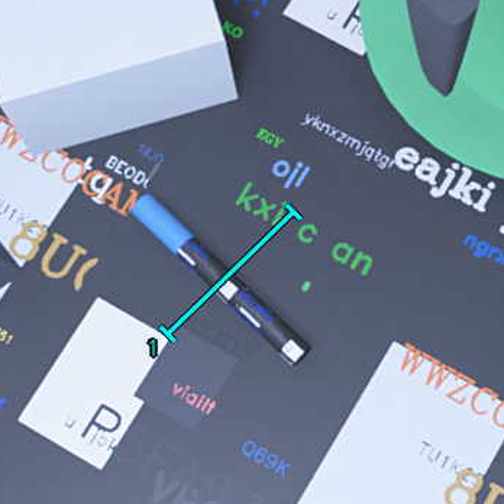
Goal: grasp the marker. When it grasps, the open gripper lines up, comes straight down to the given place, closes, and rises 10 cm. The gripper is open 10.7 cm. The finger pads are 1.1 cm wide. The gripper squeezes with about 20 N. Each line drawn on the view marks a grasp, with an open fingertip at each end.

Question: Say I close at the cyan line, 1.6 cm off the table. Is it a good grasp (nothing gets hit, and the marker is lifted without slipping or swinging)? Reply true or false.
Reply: false
